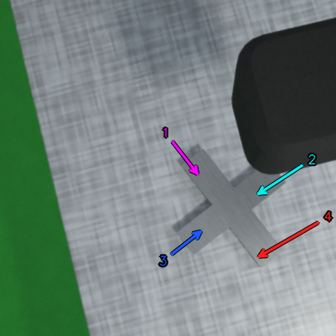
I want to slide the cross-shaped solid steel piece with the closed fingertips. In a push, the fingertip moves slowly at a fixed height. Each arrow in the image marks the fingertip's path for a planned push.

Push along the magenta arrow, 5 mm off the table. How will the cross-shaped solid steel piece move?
It slides along with almost no turn.
